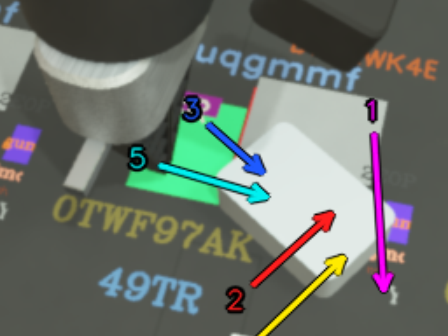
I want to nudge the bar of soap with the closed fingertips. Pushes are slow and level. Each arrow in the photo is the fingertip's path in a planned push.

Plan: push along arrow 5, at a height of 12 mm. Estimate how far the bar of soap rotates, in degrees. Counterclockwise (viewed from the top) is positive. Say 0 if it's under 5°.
0
